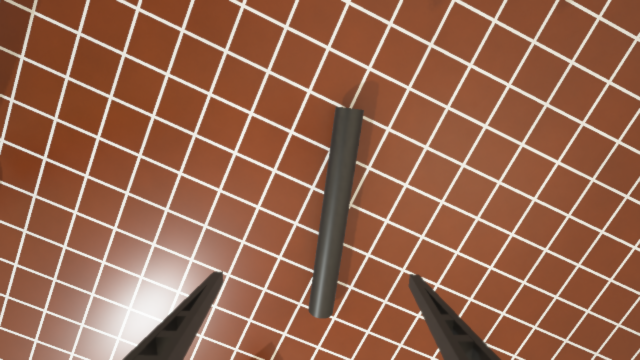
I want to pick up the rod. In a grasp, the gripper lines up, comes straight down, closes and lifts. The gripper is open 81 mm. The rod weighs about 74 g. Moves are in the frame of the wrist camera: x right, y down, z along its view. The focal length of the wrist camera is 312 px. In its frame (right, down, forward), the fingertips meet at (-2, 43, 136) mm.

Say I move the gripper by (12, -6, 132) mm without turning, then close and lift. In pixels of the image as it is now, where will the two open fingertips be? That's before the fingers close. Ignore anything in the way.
(285, 222) and (379, 224)

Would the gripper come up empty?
Yes
